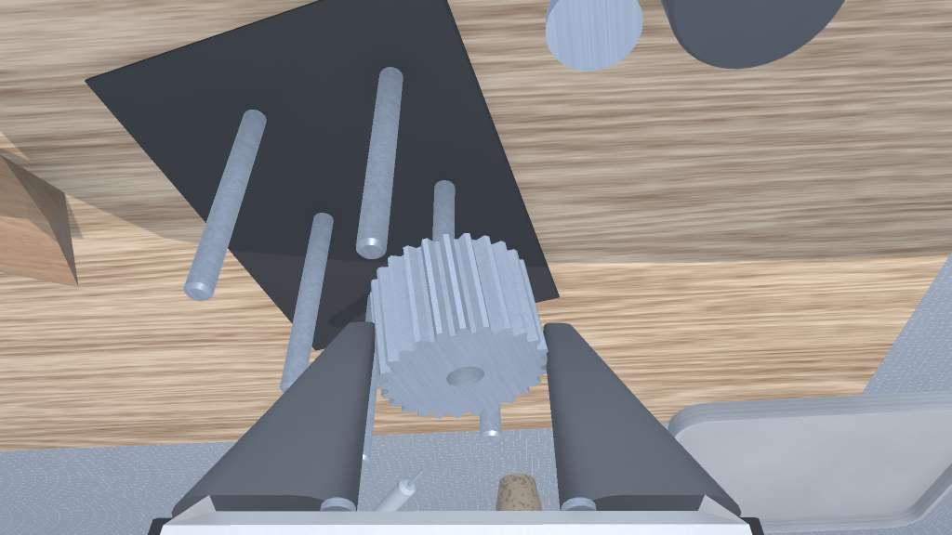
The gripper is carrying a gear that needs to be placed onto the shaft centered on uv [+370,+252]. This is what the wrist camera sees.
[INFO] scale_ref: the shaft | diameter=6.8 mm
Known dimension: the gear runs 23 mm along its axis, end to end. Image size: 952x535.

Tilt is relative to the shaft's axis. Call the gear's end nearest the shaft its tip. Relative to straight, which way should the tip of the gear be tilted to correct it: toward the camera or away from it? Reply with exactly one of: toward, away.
away
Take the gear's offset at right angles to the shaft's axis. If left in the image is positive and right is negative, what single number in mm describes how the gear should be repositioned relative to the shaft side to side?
+17.9 mm
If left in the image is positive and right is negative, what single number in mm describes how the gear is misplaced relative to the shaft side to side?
-17.9 mm
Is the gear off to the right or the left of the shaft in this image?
The right
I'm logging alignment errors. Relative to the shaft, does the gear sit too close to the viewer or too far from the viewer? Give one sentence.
It sits too far from the viewer.
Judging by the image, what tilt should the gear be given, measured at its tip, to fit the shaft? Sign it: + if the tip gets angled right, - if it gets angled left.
9°
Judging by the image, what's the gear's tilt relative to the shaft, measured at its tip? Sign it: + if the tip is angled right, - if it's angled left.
-9°
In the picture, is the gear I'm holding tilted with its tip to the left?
Yes
